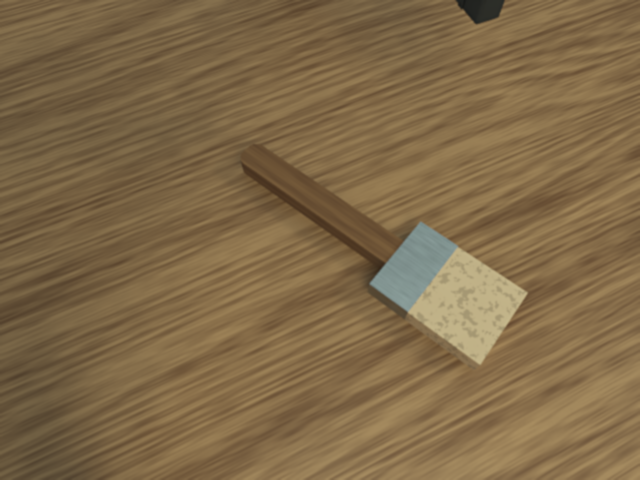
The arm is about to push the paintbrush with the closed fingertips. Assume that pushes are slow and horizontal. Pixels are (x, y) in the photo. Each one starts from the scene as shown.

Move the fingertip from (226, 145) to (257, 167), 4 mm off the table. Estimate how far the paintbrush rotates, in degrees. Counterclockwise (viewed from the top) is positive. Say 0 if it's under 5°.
0

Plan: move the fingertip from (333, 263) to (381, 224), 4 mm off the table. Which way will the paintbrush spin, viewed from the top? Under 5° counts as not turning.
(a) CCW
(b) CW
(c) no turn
b

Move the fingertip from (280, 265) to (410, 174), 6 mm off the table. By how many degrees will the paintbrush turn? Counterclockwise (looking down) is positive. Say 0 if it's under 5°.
-48

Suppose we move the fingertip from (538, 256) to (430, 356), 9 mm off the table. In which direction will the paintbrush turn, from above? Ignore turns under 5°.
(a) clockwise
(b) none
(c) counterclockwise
a

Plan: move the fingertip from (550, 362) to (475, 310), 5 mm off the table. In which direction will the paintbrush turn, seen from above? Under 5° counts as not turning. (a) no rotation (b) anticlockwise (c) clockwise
a

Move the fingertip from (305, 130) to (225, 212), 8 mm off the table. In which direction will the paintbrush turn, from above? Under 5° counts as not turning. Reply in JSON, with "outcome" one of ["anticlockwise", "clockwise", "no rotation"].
{"outcome": "anticlockwise"}

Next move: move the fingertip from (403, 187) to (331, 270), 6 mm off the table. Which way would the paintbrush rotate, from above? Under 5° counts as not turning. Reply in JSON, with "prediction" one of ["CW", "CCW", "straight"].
{"prediction": "CCW"}

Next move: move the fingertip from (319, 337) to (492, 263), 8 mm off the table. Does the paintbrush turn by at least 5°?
Yes.

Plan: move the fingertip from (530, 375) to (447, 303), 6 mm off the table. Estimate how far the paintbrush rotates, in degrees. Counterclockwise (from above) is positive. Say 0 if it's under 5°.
0

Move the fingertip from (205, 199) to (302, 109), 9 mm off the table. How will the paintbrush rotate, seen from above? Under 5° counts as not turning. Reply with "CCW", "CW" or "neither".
CW
